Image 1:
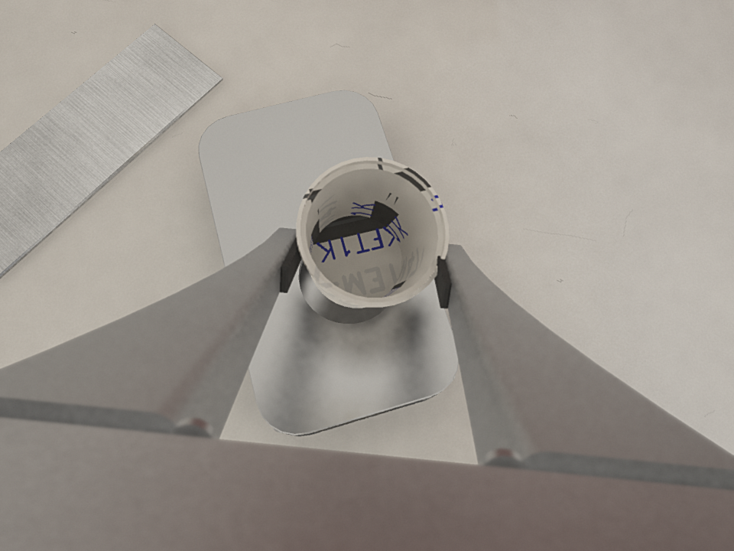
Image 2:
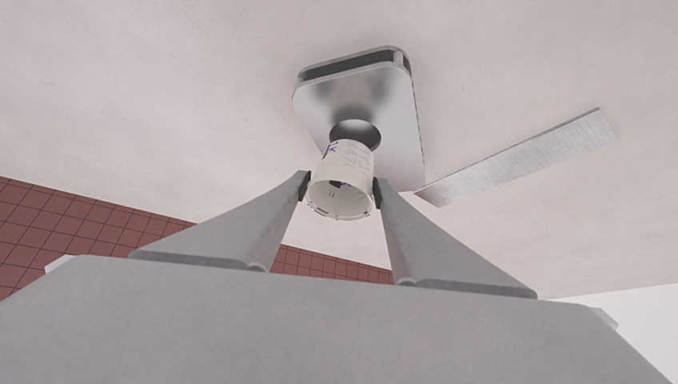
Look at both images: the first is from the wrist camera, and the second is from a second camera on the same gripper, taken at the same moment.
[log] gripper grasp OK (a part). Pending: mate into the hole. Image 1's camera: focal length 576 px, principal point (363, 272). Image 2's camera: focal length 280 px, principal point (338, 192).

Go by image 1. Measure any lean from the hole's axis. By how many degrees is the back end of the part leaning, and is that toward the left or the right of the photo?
7°, toward the right.
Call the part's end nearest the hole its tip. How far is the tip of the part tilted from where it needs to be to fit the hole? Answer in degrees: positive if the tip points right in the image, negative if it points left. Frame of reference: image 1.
-7°
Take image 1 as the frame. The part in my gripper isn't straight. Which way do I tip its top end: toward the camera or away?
Away from the camera.
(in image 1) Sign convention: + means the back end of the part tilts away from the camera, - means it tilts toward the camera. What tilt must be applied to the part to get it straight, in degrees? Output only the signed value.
+5
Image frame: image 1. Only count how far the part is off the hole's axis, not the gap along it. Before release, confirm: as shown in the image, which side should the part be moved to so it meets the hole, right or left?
Left
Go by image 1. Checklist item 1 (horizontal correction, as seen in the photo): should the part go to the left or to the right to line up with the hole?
Left
